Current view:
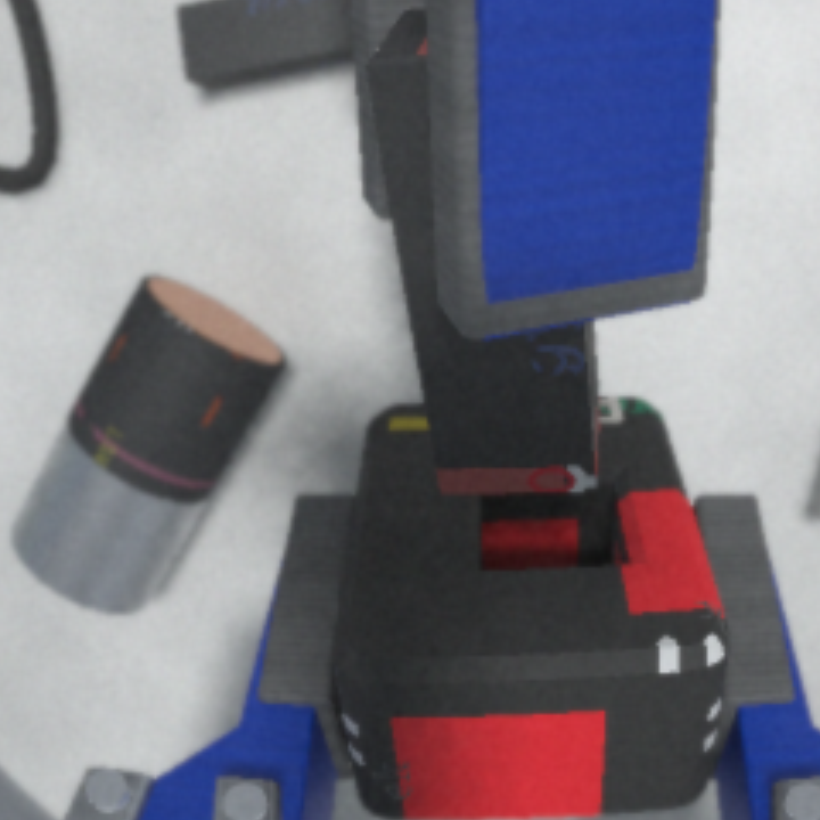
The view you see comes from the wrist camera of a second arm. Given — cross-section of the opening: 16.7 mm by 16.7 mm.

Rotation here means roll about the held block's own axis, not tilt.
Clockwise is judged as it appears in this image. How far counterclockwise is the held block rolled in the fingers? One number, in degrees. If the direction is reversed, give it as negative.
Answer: -26

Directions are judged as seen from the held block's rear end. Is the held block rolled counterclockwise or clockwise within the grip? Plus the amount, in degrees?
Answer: Clockwise, 26°

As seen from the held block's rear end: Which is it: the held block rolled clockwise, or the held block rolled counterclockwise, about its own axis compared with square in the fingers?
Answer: Clockwise

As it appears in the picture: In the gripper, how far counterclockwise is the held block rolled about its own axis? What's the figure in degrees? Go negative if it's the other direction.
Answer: -26
